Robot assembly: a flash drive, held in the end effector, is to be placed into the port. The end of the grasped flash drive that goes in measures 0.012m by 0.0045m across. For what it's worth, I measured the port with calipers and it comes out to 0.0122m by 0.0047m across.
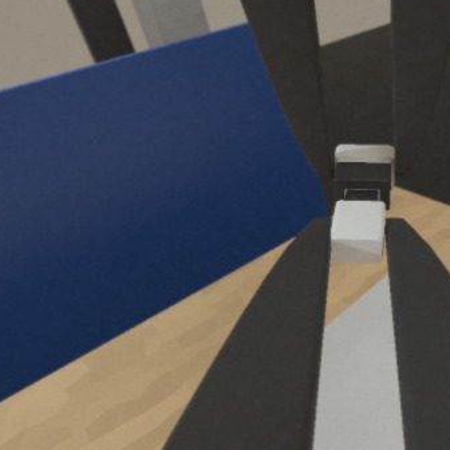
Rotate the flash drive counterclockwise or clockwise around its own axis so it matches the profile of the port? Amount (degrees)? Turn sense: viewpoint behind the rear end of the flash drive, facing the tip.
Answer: 0 deg

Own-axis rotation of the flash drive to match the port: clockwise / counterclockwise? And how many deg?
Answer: 0 deg

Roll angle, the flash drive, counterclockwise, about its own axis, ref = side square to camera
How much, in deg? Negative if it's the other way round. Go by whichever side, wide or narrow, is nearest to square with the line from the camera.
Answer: 5

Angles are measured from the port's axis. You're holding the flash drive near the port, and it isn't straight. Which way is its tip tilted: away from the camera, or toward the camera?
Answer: away
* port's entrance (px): (362, 195)
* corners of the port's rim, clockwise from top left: (345, 189), (378, 190), (378, 201), (346, 200)
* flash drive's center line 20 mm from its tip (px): (359, 223)
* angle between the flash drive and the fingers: 4 deg
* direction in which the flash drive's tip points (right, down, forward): [0.08, -0.55, 0.83]

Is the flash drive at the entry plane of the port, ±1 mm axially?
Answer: yes
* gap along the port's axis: 0.3 mm
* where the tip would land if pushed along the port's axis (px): (362, 195)
